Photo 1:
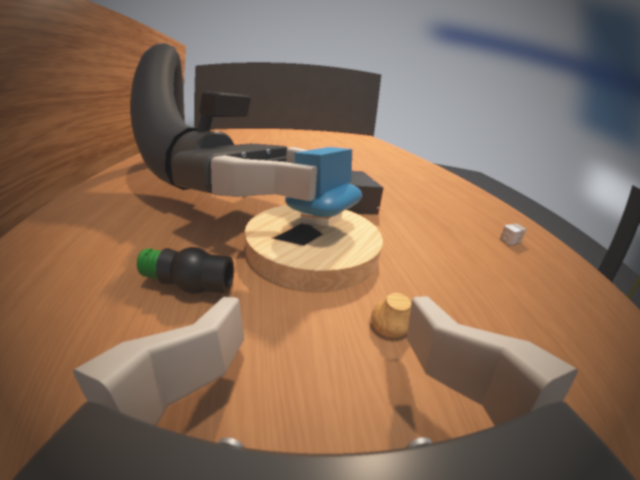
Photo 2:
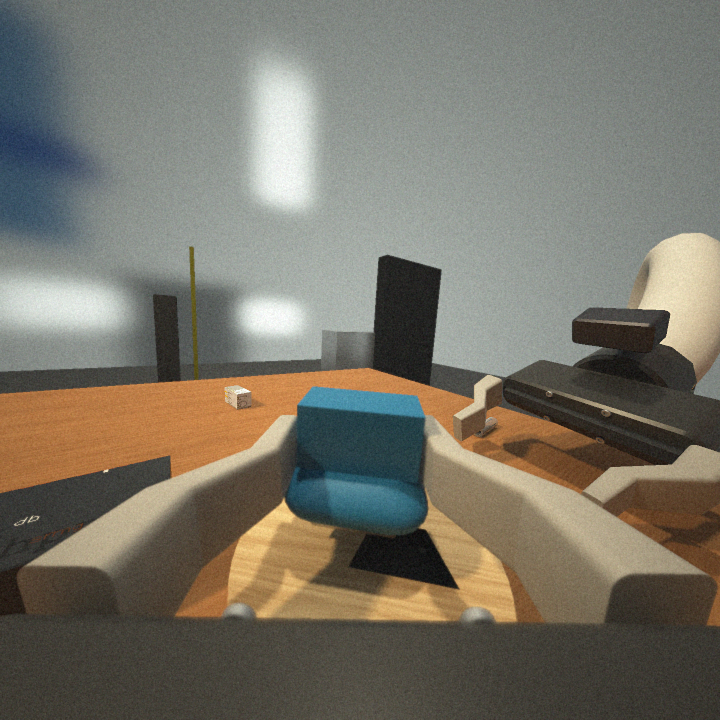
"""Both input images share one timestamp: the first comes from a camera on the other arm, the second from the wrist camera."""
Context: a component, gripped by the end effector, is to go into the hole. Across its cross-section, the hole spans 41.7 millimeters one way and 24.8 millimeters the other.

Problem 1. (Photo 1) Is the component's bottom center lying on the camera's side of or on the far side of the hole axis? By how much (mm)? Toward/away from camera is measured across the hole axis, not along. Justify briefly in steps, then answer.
Photo 1: bottom at [324, 219], hole at [301, 234]
Photo 2: bottom at [354, 511], hole at [400, 548]
Let g be the gap along the axis, d the offset away from photo 1's camera, and s the offset to the right in photo 1
s ≈ 17.2 mm
In photo 1 it looks 13.2 mm out along the axis: 0.88 g + 0.47 d - 0.02 s = 13.2
In photo 2 it looks 8.2 mm out along the axis: 0.71 g - 0.47 d + 0.53 s = 8.2
Solving: g = 7.9 mm, d = 13.9 mm
=> far side, 13.9 mm
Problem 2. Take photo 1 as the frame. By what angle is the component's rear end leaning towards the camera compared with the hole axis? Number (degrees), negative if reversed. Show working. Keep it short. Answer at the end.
If it were straight, the component would be seen about 66° from end-on
It's seen about 68° from end-on
Its rear end leans 68 - 66 = 2° away from the camera, so its bottom points towards the camera
=> -2
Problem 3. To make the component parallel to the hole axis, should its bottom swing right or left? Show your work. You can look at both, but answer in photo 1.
Bottom at [324, 219]
50 mm back along its center line: [325, 157]
If it were straight, that would be at [330, 158]
The difference has a component of 4.9 px left
At about 1.35 px/mm, that's 4.9 / 1.35 = 3.6 mm
Its rear end leans asin(3.6 / 50) = 4° that way, so its bottom points right
=> left
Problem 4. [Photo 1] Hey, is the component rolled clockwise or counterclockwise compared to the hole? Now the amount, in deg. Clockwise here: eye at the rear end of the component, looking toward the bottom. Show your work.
Across its bottom, its midline runs from [314, 216] to [335, 222]
Matched to the hole, that would run from [314, 216] to [334, 222]
So it's rolled about 2° counterclockwise
=> counterclockwise, 2°
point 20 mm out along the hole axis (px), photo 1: [302, 210]
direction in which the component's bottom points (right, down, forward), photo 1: [-0.01, 0.89, 0.45]
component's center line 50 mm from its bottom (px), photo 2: [361, 412]
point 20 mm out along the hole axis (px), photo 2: [404, 506]
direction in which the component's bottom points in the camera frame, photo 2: [-0.05, 0.97, 0.23]
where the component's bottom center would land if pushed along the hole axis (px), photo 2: [354, 527]
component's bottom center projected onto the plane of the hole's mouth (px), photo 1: [323, 228]
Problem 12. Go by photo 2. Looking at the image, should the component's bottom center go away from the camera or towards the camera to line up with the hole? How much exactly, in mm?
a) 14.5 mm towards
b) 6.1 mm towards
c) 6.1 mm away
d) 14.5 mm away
b
